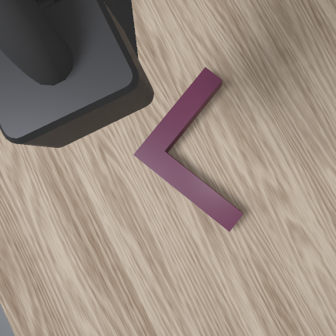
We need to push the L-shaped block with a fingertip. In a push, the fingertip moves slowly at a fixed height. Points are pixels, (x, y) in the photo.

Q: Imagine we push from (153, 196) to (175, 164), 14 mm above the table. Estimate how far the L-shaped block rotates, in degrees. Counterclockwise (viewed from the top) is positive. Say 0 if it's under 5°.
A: 0
